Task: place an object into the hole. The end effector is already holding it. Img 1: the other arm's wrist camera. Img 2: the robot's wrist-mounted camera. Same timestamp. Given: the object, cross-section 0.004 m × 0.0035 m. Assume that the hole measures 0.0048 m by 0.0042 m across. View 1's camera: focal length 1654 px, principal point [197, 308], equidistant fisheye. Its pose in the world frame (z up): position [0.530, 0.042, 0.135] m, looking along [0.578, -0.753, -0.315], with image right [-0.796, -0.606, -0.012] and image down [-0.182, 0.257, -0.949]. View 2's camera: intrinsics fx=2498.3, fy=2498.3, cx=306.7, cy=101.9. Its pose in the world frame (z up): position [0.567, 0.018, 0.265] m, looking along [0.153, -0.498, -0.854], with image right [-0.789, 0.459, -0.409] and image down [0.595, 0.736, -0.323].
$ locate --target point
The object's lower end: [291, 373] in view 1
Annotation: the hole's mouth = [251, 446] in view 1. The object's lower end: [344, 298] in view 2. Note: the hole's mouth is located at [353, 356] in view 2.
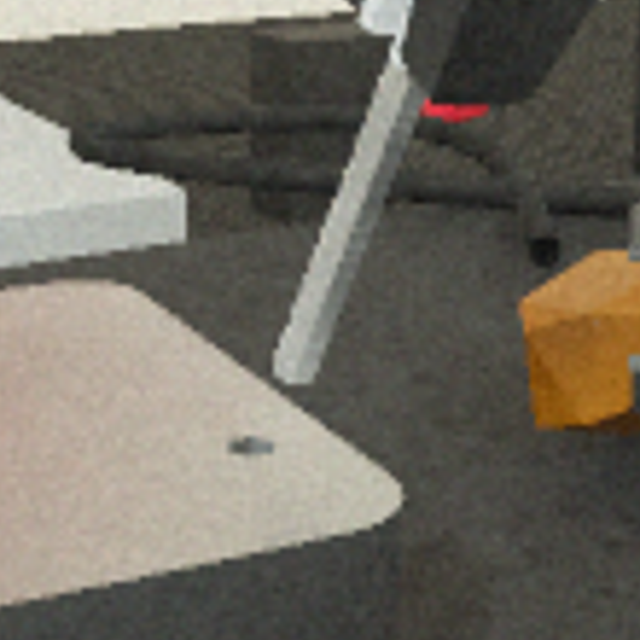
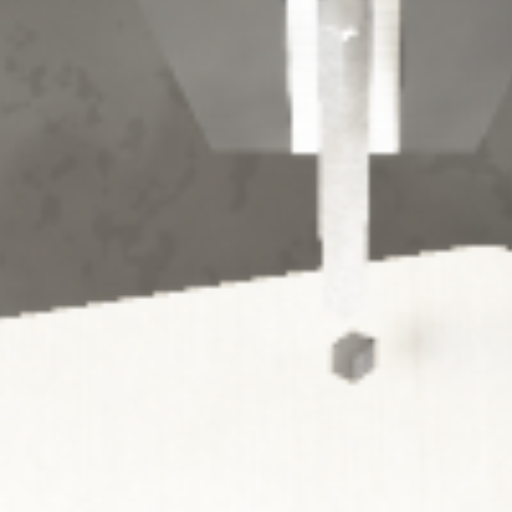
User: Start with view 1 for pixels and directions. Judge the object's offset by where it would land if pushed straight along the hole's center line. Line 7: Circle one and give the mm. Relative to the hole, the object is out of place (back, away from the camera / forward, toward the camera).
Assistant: Forward, toward the camera, 0.9 mm

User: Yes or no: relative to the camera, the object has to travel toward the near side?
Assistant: No

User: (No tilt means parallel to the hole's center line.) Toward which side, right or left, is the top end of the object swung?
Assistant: right

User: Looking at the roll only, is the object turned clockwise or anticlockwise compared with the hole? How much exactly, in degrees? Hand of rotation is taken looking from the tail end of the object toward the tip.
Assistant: Unclear from this view: probably between 8 degrees clockwise and 21 degrees anticlockwise. A closer look or another angle would help.

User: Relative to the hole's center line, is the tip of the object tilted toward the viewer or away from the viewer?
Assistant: Away

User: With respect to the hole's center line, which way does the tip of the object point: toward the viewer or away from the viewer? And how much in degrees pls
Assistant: Away, 18 degrees

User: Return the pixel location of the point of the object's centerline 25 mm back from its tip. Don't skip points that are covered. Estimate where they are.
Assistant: [385, 135]

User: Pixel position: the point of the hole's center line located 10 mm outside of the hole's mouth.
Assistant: [251, 340]

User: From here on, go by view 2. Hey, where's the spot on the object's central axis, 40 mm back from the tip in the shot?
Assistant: [344, 57]

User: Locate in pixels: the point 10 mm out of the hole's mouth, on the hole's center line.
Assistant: [304, 327]

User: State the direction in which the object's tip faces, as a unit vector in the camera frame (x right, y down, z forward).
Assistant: [0.01, 0.48, 0.88]

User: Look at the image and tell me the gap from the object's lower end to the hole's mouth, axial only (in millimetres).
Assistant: 7.4 mm

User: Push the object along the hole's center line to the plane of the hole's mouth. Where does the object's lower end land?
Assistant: [378, 321]

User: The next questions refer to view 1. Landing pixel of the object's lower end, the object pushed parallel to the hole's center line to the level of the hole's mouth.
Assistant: [290, 451]
